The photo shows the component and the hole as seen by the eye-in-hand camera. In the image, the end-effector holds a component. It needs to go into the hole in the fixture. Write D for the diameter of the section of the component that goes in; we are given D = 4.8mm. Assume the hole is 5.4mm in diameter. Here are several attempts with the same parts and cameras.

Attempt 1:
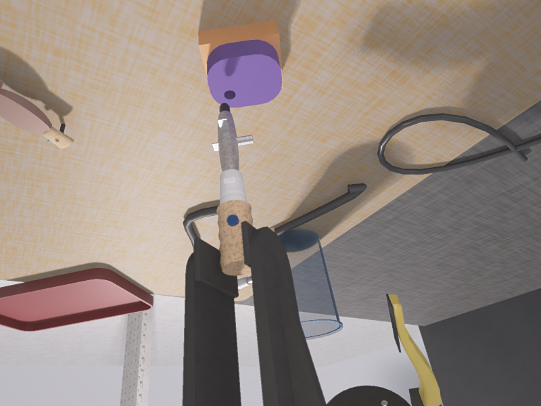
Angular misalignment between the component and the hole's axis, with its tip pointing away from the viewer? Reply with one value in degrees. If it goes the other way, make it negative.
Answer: 1
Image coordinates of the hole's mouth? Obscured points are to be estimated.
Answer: (229, 94)
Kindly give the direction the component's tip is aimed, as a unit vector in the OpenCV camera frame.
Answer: [-0.13, -0.83, 0.55]
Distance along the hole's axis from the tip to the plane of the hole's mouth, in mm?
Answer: 7.8 mm

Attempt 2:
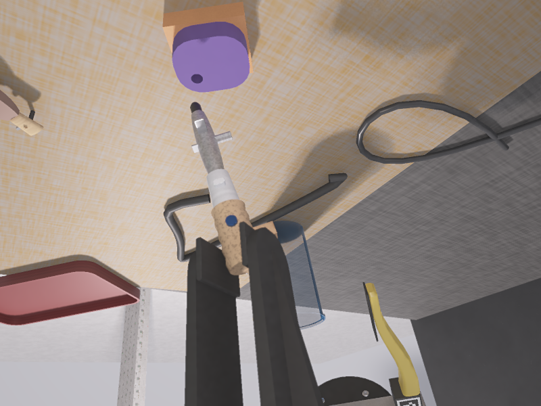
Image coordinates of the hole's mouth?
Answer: (197, 78)
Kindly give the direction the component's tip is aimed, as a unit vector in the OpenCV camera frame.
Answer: [-0.32, -0.81, 0.49]
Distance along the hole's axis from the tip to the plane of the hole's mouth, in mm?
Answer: 15.0 mm

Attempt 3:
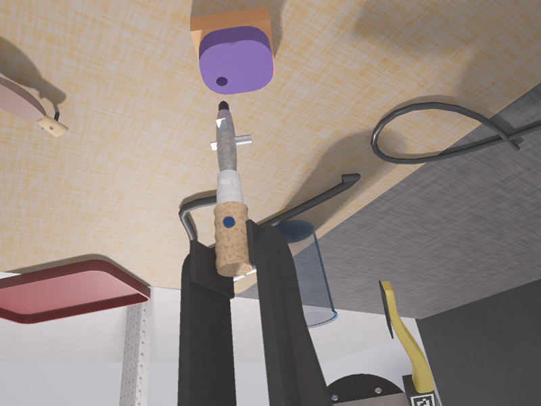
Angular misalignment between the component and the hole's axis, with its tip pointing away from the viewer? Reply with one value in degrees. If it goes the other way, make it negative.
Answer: 0
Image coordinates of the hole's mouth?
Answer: (221, 81)
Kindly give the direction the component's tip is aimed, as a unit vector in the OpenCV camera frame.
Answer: [-0.11, -0.84, 0.53]
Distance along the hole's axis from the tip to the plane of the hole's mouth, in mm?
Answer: 14.7 mm

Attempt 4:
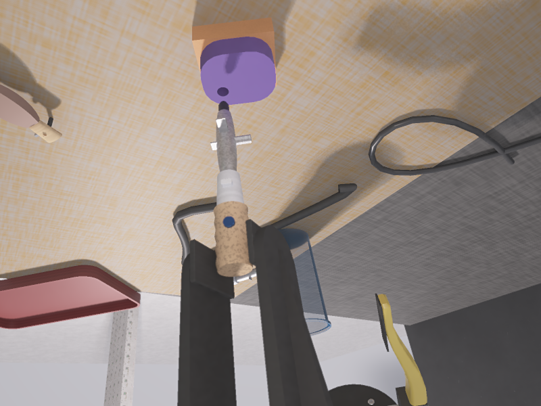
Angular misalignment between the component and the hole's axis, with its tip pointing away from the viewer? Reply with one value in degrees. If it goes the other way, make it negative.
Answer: 0
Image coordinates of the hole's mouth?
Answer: (222, 91)
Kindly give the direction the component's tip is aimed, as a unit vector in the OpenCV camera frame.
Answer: [-0.11, -0.84, 0.53]
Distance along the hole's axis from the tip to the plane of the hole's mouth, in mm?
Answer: 8.0 mm

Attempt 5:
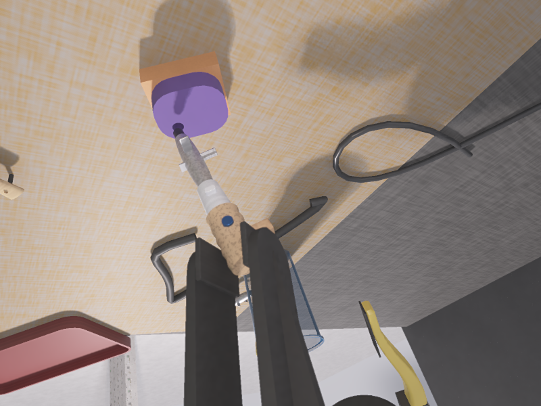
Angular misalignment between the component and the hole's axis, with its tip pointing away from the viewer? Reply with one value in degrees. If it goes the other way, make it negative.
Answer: 6
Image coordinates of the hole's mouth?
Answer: (178, 127)
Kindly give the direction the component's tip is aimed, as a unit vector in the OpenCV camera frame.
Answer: [-0.45, -0.67, 0.59]
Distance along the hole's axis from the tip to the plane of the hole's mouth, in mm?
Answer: 4.6 mm

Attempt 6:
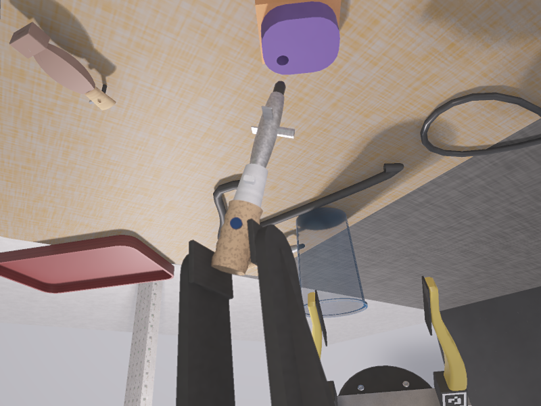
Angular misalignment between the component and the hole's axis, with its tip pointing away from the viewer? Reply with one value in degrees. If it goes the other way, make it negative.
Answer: -7
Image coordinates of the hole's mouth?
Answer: (282, 60)
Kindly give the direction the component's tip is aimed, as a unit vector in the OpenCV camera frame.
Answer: [0.24, -0.91, 0.35]
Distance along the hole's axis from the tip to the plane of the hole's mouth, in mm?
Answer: 17.6 mm

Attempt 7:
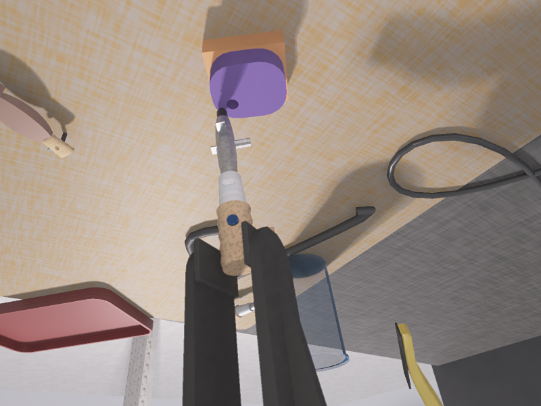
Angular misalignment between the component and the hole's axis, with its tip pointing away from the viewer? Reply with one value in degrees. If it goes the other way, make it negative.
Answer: -1
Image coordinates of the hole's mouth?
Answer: (232, 104)
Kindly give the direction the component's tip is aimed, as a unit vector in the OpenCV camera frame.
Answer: [-0.15, -0.80, 0.58]
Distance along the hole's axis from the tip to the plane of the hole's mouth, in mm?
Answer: 0.3 mm

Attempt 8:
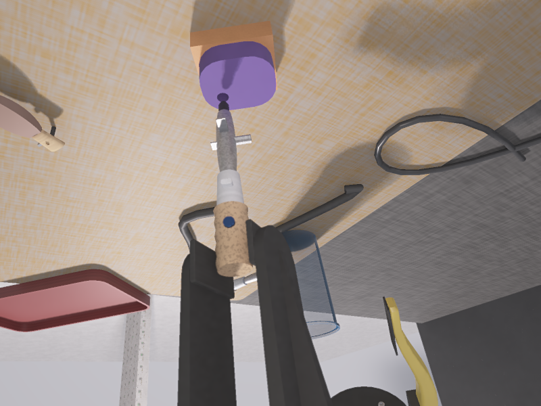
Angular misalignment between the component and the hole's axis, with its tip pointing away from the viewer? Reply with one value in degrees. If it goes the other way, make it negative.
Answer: 0
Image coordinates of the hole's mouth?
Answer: (222, 97)
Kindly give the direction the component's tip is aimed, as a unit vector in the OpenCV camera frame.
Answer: [-0.11, -0.84, 0.53]
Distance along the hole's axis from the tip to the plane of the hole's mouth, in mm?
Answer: 4.2 mm
